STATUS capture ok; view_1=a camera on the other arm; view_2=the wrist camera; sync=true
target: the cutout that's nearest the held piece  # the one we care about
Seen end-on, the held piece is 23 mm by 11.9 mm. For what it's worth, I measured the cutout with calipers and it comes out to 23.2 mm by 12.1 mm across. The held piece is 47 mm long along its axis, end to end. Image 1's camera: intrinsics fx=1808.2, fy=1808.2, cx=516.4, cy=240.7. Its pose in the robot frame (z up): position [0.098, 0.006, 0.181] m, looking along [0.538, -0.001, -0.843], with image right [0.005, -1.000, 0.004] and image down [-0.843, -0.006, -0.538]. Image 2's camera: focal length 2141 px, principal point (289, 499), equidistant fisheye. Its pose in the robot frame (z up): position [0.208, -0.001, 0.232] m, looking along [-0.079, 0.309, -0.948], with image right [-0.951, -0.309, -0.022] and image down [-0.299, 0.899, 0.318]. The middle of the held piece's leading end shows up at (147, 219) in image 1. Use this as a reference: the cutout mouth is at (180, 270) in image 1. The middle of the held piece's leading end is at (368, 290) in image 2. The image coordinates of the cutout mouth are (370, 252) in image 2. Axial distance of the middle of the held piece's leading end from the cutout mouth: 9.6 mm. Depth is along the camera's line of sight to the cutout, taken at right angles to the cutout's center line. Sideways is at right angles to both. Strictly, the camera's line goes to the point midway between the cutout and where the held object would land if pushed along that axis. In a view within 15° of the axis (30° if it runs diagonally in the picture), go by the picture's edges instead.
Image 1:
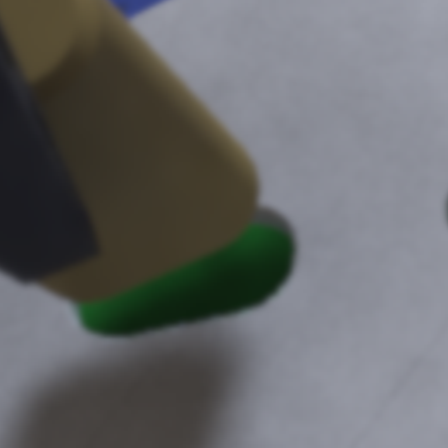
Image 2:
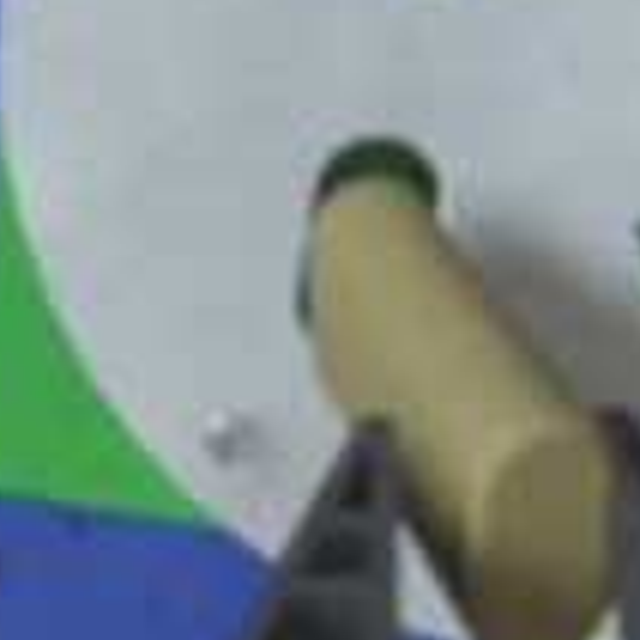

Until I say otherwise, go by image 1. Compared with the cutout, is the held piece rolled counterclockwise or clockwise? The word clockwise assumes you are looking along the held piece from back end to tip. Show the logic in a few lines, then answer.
Across its tip, its midline runs from (49, 263) to (246, 175)
Matched to the cutout, that would run from (43, 242) to (252, 196)
So it's rolled about 12° counterclockwise
Final answer: counterclockwise
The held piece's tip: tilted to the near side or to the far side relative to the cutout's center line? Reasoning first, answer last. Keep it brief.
If it were straight, the held piece would be seen about 38° from end-on
It's seen about 23° from end-on
Its back end leans 38 - 23 = 15° to the near side, so its tip points to the far side
Final answer: far side
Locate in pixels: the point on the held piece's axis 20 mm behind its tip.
(73, 161)
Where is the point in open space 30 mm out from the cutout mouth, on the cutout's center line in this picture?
(68, 93)
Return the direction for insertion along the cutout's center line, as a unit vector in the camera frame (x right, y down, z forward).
[0.16, 0.51, 0.85]
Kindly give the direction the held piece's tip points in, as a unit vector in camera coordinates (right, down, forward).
[0.11, 0.23, 0.97]
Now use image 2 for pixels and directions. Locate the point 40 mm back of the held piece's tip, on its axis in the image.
(516, 510)
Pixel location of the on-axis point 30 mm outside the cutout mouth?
(365, 382)
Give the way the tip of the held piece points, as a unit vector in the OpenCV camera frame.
[-0.25, -0.50, 0.83]
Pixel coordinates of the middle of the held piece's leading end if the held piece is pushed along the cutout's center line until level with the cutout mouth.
(369, 252)
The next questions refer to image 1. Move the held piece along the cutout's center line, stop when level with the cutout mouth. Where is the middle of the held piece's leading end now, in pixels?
(179, 270)
